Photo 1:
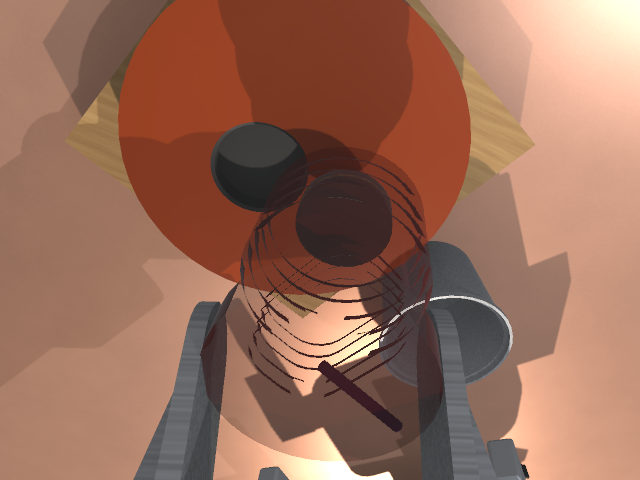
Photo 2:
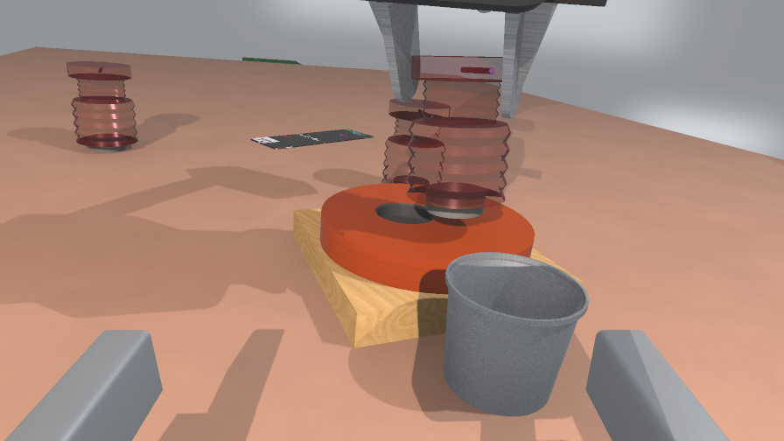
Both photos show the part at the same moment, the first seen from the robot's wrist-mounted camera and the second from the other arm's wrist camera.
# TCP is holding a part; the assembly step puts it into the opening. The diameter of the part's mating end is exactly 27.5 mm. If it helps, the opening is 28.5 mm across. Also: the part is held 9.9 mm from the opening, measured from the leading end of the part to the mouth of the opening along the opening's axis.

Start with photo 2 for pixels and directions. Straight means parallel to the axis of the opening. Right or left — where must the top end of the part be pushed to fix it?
It must be pushed to the right.
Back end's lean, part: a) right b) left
b
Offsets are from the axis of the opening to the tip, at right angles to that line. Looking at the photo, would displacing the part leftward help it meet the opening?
Yes
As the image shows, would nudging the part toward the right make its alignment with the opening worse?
Yes
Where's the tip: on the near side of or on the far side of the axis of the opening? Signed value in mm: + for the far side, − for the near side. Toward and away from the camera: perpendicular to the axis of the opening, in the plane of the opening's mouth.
-15
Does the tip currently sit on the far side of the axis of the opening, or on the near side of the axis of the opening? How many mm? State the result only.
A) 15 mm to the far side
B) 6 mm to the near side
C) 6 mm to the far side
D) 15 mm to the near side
D
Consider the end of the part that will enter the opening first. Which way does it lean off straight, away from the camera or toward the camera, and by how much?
Toward the camera, 3°
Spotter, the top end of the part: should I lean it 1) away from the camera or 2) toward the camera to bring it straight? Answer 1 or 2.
2
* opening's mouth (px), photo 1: (259, 169)
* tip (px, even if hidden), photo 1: (345, 210)
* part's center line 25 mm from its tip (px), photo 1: (338, 255)
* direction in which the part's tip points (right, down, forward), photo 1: [0.12, -0.52, 0.84]
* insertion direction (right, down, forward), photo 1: [0.03, -0.55, 0.83]
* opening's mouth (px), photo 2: (405, 212)
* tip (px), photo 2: (454, 210)
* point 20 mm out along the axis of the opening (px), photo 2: (409, 174)
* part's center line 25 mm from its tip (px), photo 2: (457, 157)
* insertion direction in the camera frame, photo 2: [-0.09, 0.93, 0.36]
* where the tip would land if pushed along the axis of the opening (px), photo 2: (451, 229)
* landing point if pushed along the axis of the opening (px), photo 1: (345, 194)
